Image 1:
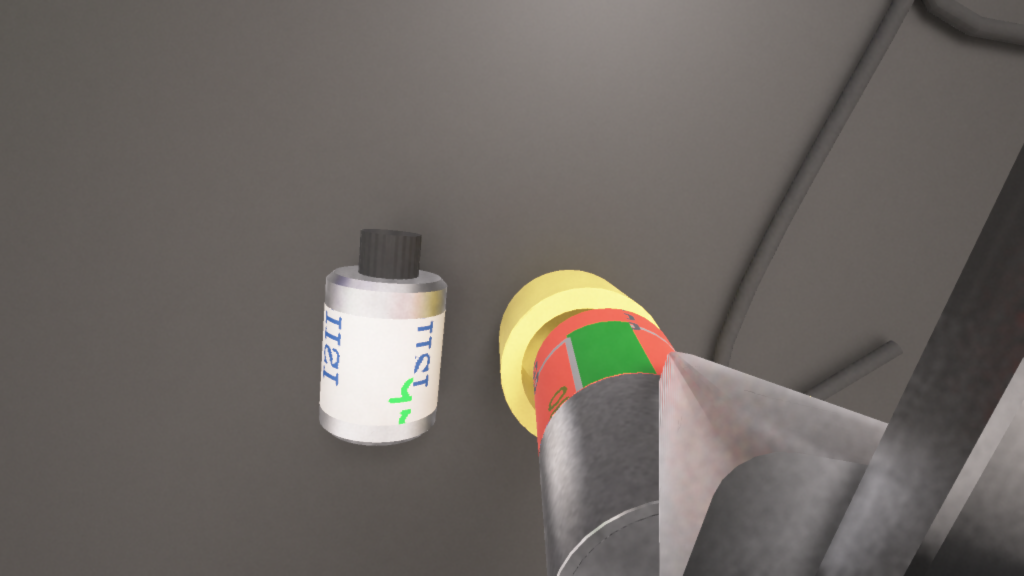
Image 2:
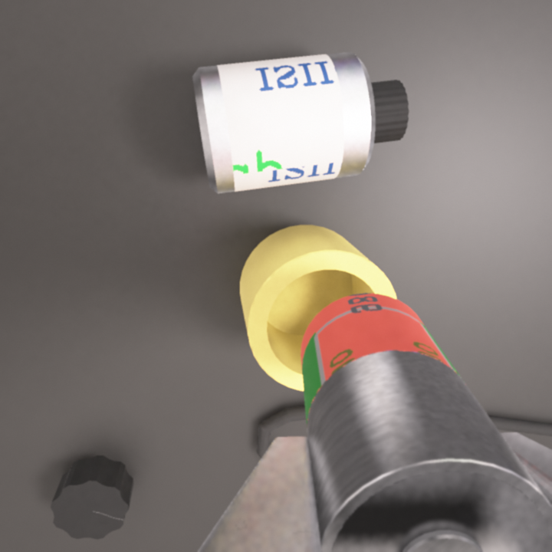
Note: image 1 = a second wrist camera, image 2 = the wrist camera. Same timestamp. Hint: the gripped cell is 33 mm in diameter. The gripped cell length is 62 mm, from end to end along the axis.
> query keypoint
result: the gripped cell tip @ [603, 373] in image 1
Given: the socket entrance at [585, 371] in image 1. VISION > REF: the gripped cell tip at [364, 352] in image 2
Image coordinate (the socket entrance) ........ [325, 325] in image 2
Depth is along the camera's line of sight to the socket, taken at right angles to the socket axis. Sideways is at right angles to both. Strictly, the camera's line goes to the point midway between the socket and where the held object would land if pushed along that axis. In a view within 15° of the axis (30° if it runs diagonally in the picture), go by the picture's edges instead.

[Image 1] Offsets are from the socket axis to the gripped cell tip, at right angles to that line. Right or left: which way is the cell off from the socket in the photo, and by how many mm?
Right, 3.6 mm
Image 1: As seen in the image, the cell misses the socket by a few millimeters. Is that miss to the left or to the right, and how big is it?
To the right, 3.6 mm
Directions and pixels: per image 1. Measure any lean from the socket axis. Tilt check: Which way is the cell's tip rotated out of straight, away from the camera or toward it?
The tip is rotated 6° toward the camera.
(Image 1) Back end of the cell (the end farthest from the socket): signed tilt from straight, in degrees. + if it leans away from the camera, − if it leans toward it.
6°
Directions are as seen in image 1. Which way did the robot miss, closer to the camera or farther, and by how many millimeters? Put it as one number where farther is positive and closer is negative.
-4.5 mm
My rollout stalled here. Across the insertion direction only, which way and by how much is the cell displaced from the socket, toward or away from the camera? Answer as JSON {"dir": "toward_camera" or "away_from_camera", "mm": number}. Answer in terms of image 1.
{"dir": "toward_camera", "mm": 4.5}
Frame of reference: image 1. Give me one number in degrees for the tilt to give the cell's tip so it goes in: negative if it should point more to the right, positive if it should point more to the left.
+6°
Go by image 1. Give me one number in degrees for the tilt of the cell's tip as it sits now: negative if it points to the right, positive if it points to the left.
-6°
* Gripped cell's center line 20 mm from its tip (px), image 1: [620, 421]
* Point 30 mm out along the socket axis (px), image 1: [610, 417]
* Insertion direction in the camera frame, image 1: [-0.04, -0.17, 0.98]
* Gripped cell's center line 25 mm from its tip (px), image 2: [384, 407]
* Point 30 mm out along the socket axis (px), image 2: [355, 378]
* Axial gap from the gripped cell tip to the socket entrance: 18.5 mm
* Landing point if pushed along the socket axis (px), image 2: [344, 322]
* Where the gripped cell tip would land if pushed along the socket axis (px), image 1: [589, 350]
